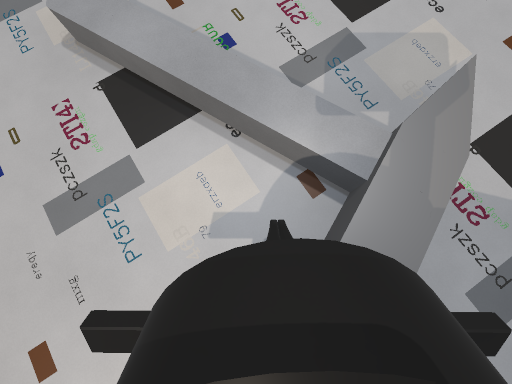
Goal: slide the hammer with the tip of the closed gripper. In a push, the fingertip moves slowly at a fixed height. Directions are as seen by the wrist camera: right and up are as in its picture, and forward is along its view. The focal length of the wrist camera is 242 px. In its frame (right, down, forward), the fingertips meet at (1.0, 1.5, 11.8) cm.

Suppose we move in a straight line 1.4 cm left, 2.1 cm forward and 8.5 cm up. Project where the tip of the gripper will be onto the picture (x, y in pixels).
(250, 71)

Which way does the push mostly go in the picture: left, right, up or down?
up

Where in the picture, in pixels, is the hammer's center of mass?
(375, 171)

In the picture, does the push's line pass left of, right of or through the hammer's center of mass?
Left of it

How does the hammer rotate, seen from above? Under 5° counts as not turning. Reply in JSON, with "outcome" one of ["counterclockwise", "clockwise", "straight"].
{"outcome": "clockwise"}
